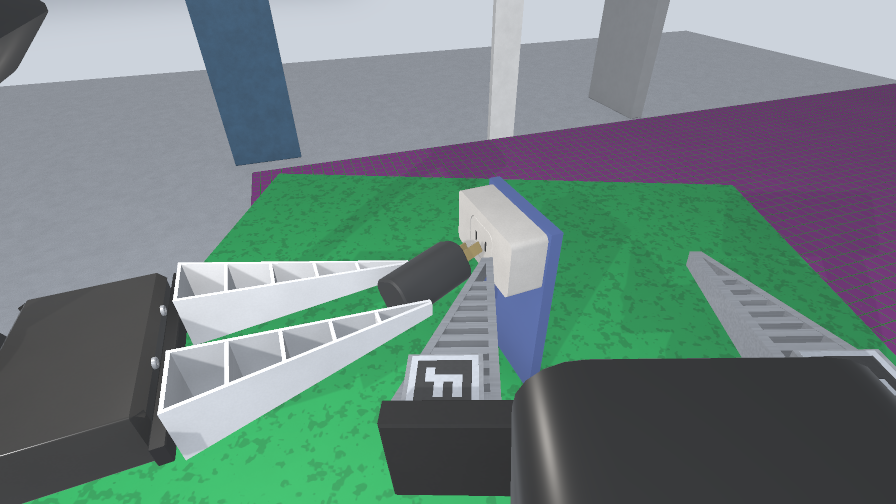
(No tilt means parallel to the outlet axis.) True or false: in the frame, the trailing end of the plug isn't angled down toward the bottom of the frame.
False

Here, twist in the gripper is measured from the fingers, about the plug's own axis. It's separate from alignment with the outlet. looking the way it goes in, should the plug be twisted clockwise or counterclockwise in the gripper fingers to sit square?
clockwise

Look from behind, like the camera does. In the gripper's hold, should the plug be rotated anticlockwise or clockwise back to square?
It should be rotated clockwise by 28 degrees.

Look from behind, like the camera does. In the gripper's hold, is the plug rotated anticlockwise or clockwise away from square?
It's rotated anticlockwise by 28 degrees.

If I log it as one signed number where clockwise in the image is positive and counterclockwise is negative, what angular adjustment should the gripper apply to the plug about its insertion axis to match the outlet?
29°

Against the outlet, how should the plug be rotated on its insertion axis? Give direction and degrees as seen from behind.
Clockwise 29°

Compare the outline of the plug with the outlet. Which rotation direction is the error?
Counterclockwise

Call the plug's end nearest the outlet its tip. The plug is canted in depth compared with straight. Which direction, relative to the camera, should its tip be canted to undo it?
Toward the camera

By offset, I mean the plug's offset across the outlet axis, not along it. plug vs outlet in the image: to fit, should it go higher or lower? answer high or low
high
